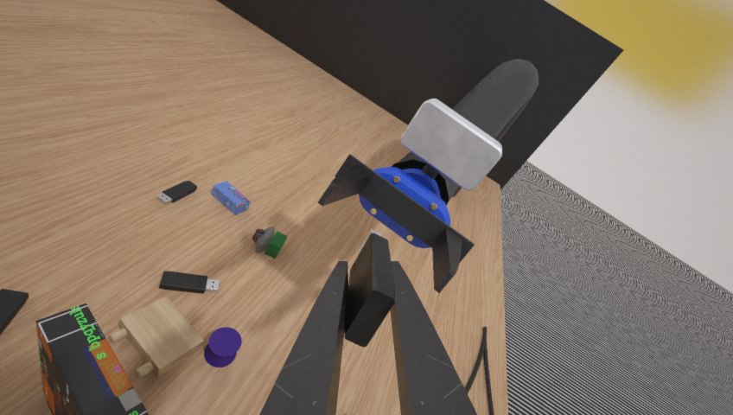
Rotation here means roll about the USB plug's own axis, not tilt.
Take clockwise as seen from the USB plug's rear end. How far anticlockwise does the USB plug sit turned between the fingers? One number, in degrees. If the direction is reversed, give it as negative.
-28
